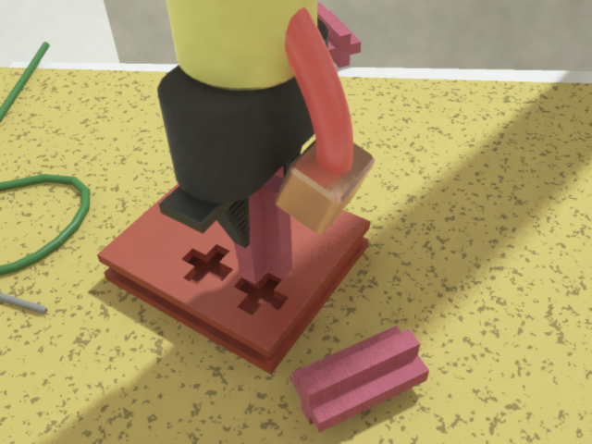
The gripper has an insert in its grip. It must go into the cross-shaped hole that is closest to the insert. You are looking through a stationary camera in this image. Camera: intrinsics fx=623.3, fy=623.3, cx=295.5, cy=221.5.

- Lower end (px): [264, 261]
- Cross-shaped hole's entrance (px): [260, 292]
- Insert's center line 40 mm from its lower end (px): [258, 206]
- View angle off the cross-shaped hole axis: 38 degrees
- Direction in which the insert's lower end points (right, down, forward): [0.02, 0.69, 0.72]
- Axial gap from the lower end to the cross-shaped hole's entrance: 17.0 mm
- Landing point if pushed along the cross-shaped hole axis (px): [266, 282]
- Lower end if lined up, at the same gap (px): [258, 271]

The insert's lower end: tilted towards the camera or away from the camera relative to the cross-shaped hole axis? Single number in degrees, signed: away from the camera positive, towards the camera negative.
0

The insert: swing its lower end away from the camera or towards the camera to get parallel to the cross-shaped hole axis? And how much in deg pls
0 degrees

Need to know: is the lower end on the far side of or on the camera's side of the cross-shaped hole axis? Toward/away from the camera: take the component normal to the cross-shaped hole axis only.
Far side

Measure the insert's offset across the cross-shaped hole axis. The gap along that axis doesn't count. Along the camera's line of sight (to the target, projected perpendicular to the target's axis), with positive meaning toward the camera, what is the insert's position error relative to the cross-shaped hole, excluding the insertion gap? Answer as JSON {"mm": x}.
{"mm": -6.1}
